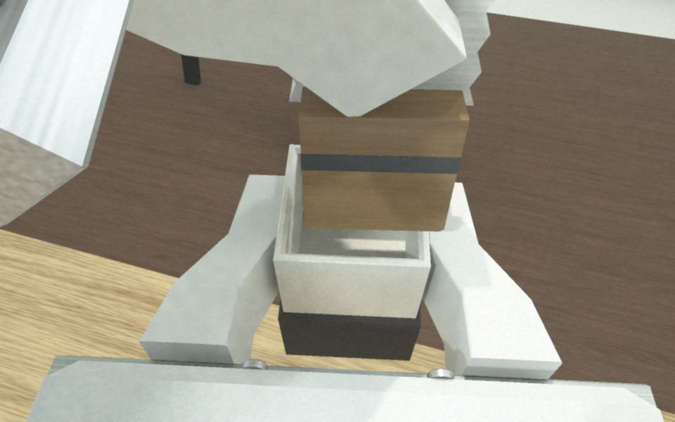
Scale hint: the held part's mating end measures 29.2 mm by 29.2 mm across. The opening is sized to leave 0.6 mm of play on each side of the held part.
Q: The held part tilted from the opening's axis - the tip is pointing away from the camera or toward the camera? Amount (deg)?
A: toward, 8°
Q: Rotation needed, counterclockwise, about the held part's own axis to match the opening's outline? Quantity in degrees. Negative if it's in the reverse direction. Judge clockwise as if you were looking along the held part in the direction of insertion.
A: -1
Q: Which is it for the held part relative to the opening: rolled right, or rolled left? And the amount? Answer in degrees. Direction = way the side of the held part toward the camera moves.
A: right, 1°
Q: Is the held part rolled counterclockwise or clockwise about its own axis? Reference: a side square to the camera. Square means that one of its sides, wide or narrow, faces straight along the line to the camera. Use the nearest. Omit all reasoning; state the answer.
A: counterclockwise
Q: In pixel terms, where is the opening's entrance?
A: (354, 199)
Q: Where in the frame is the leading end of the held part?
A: (372, 185)
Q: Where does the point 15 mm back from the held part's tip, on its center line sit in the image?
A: (376, 133)
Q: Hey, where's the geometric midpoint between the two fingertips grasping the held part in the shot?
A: (396, 21)
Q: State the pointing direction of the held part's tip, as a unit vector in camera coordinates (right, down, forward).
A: [-0.01, 0.69, 0.73]
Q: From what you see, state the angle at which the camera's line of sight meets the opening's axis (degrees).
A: 37°
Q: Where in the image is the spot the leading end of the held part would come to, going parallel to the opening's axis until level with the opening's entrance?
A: (371, 201)
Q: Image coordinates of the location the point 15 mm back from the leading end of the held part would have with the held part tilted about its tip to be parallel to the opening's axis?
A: (376, 140)
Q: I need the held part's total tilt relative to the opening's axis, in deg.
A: 8°
